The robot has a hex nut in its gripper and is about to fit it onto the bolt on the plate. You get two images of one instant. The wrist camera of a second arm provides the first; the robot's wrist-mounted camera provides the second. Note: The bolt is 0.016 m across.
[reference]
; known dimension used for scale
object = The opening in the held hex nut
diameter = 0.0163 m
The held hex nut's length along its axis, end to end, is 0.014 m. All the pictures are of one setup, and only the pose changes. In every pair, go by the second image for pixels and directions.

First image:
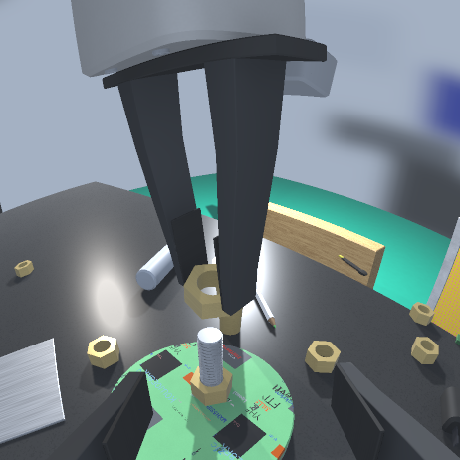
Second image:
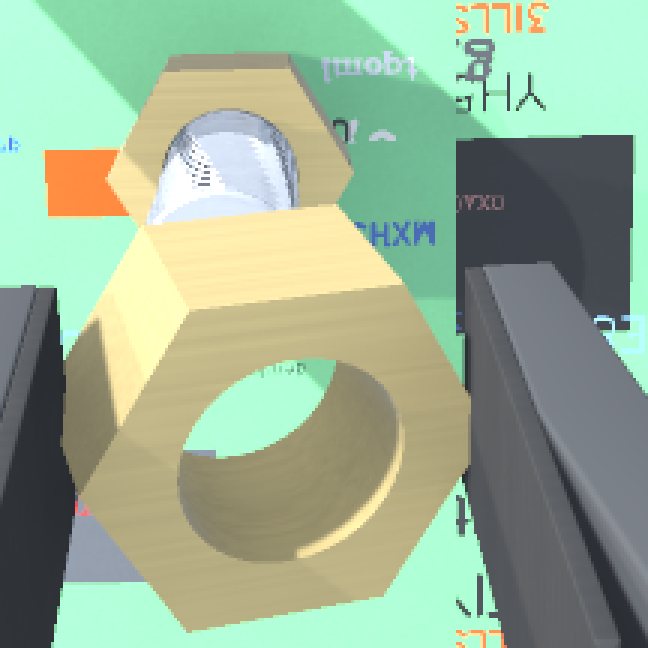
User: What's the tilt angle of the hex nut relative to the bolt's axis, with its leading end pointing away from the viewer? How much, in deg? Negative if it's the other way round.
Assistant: -9
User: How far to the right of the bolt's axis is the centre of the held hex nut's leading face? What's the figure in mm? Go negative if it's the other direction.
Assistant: 2.0
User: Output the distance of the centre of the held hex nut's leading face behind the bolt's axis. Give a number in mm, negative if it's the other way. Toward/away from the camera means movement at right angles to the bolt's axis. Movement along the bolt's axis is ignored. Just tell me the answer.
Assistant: -0.6
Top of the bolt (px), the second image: [220, 269]
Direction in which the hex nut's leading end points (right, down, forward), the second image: [-0.29, -0.38, 0.88]

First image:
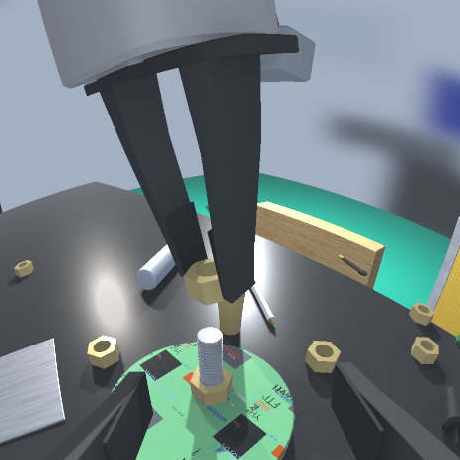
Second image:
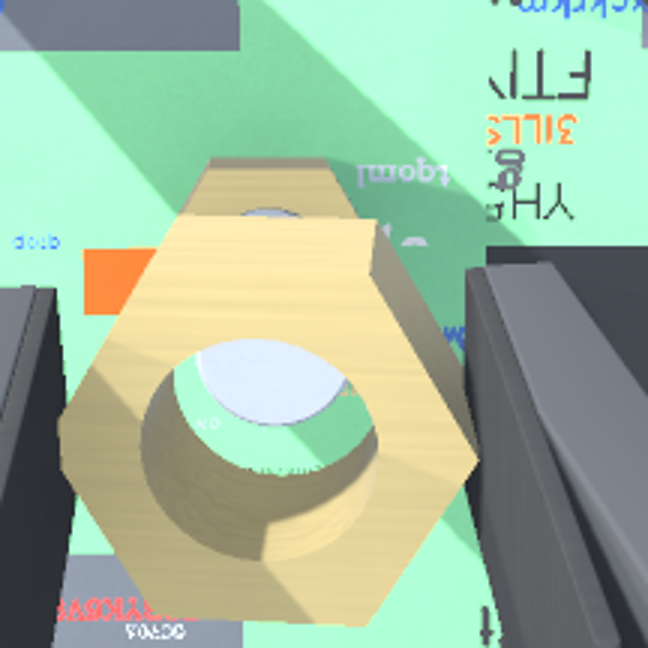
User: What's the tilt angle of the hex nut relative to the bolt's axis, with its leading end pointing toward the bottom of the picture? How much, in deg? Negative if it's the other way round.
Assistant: -7
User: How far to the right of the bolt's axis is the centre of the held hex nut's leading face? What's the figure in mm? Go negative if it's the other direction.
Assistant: -0.3
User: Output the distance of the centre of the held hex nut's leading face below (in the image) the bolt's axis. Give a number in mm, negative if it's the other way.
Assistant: -5.2
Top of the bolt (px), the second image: [275, 351]
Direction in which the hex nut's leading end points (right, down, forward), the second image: [0.11, -0.24, 0.96]

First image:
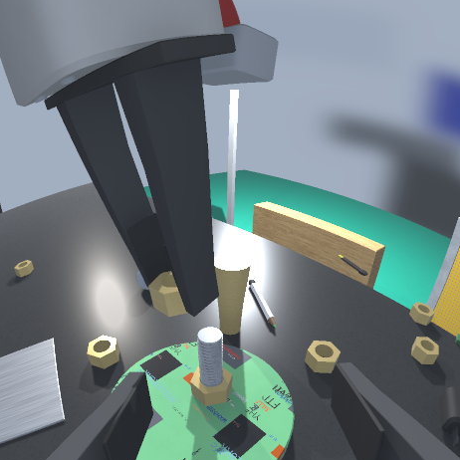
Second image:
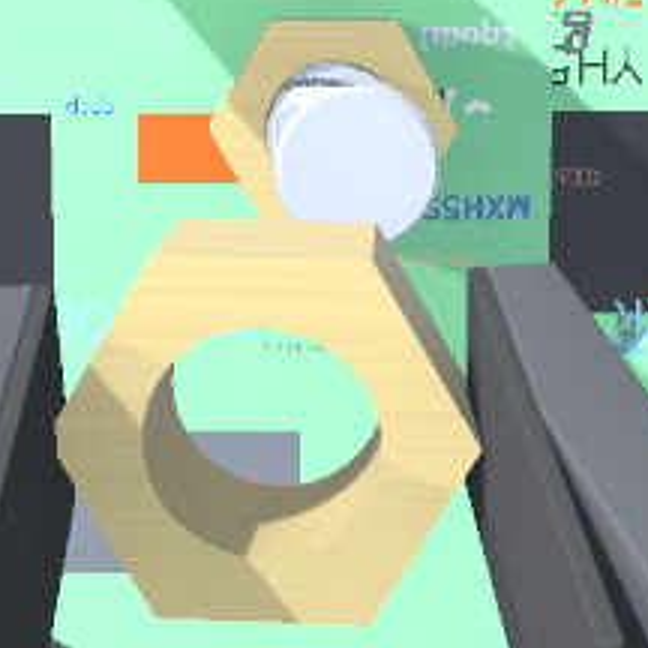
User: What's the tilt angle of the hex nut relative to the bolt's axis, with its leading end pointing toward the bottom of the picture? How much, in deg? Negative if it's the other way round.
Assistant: -2
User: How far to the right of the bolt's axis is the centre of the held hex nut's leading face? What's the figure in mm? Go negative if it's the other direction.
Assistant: -7.9
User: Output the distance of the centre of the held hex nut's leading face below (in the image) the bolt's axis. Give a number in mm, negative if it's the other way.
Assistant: 13.4
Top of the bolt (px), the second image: [357, 169]
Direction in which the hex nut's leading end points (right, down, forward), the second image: [0.10, -0.16, 0.98]

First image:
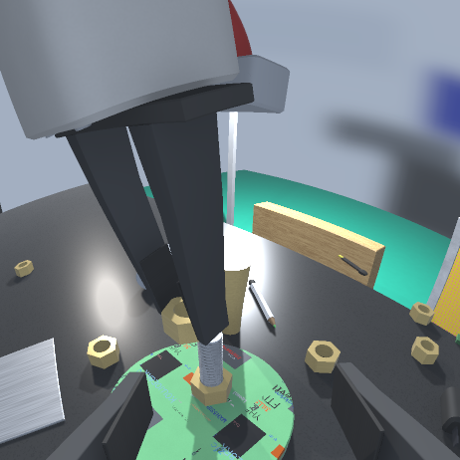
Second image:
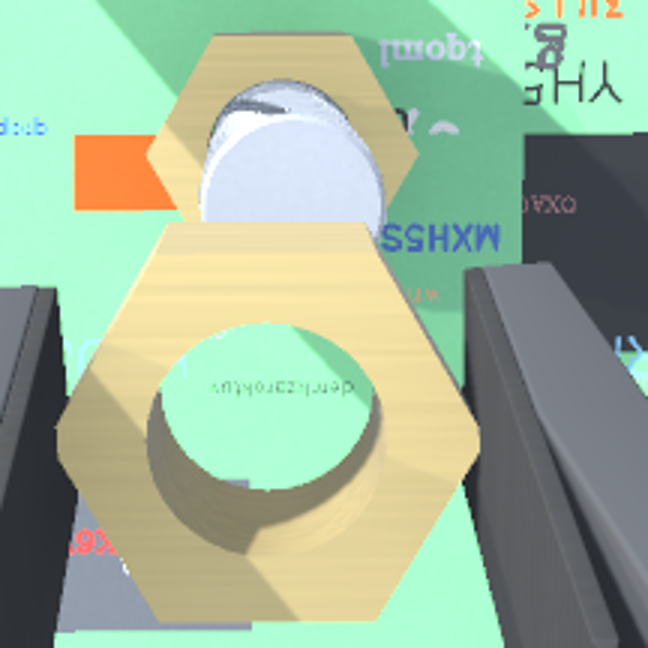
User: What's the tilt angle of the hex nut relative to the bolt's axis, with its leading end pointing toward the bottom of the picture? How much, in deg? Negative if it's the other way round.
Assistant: 0
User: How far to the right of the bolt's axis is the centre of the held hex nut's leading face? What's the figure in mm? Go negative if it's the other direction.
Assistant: -2.3
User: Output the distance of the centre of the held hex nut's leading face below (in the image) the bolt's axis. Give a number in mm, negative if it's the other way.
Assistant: 12.4
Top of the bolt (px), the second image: [293, 207]
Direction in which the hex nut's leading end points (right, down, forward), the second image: [0.01, -0.12, 0.99]

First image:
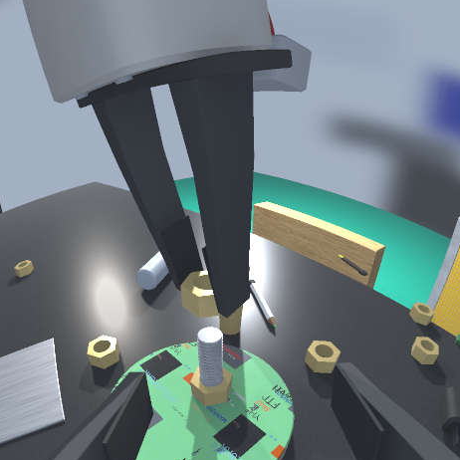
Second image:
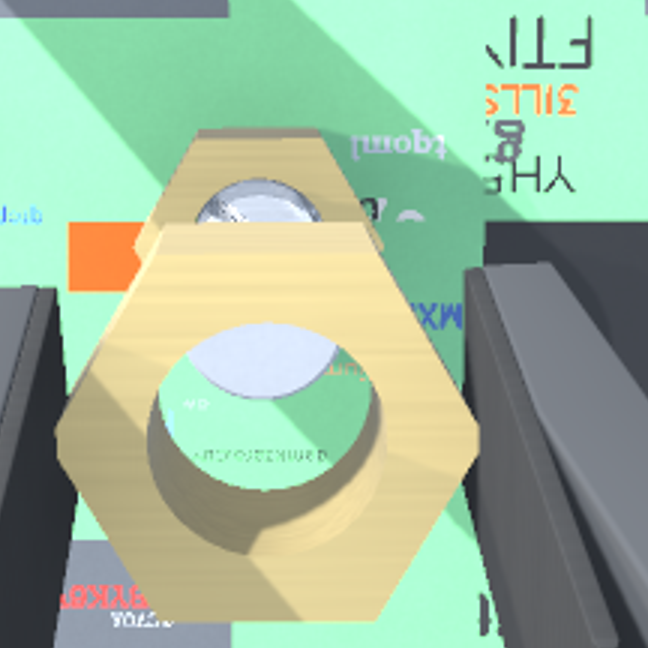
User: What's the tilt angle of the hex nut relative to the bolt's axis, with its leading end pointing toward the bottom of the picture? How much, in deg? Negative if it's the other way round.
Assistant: 0
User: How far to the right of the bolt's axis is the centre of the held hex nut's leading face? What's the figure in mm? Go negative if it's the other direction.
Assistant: 0.0
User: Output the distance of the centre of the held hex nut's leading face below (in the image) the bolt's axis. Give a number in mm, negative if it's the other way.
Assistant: 0.0
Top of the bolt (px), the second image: [262, 320]
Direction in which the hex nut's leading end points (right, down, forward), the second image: [-0.01, -0.12, 0.99]
